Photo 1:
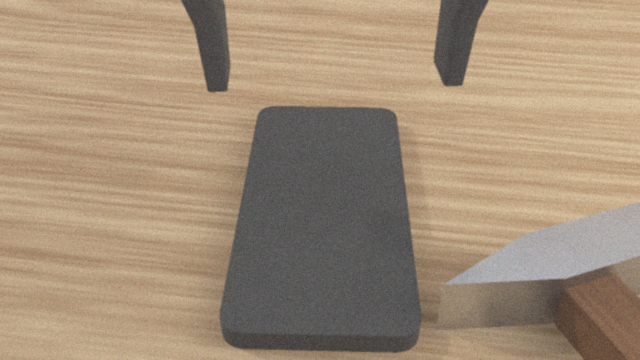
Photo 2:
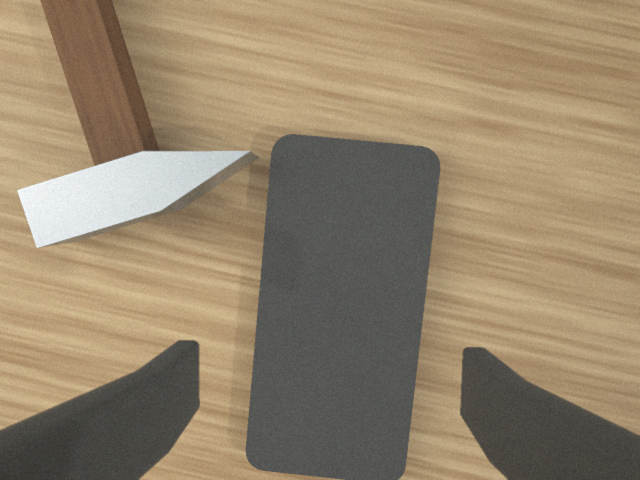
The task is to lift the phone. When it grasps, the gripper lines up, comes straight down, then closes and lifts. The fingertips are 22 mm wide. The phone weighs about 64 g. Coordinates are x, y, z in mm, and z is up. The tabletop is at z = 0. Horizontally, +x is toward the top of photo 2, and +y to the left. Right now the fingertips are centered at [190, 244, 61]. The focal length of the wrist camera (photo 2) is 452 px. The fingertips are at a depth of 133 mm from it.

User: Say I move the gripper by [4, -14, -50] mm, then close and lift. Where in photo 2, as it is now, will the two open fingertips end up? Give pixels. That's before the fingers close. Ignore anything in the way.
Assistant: [270, 318] and [461, 323]

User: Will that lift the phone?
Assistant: No

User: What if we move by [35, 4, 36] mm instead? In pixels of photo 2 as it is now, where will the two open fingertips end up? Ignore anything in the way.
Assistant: [127, 277] and [497, 285]

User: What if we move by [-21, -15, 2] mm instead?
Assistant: [251, 449] and [515, 457]
